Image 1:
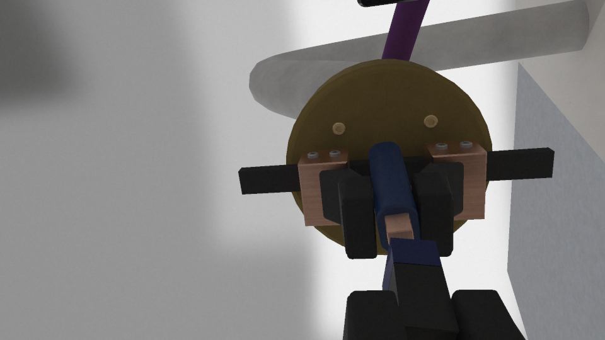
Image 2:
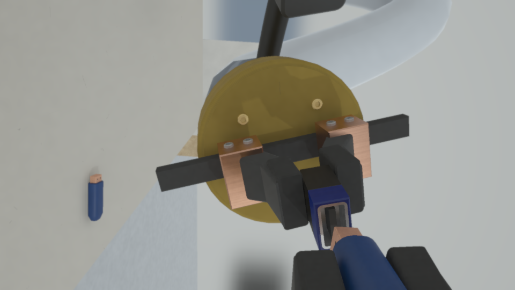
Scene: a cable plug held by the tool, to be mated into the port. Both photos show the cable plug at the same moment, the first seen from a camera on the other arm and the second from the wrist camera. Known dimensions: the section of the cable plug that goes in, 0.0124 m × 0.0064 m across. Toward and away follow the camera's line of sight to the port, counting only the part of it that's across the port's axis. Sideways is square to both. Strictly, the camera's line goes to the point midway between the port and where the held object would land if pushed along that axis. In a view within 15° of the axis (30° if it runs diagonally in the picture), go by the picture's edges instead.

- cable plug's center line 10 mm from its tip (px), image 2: (354, 273)
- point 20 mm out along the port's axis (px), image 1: (398, 211)
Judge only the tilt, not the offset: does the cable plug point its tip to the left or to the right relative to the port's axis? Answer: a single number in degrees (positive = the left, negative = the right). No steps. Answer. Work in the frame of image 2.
1
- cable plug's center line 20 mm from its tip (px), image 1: (393, 202)
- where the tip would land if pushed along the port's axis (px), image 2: (335, 232)
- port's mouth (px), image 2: (334, 225)
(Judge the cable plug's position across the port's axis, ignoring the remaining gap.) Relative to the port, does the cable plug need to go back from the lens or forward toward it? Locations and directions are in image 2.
Forward toward the lens, 2.0 mm.
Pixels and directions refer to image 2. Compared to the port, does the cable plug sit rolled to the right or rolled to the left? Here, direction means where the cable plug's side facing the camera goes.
right
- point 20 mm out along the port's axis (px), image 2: (357, 275)
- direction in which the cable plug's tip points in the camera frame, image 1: [-0.08, 0.53, -0.84]
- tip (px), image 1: (402, 249)
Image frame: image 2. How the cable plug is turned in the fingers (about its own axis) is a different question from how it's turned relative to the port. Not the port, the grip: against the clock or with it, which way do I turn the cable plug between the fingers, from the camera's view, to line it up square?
against
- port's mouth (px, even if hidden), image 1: (407, 263)
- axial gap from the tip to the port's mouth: 6.9 mm
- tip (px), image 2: (342, 247)
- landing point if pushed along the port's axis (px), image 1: (405, 269)
